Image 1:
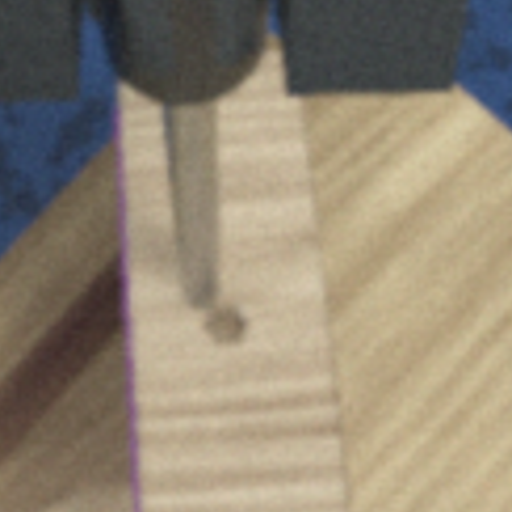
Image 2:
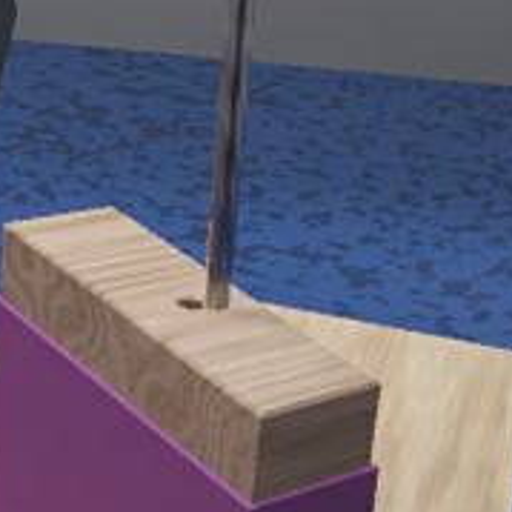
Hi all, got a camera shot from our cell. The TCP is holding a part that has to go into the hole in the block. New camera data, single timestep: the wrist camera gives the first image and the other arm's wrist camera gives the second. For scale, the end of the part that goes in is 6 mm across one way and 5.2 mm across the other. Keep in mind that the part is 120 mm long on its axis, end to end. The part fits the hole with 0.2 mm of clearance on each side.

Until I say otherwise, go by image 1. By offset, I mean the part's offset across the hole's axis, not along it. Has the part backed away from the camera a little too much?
Yes
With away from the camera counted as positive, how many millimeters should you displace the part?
-4.0 mm
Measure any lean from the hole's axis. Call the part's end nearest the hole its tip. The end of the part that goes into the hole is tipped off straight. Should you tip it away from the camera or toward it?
toward
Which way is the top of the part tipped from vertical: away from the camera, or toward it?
toward
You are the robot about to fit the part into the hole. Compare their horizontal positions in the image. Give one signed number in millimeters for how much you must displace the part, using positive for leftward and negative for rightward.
-4.3 mm
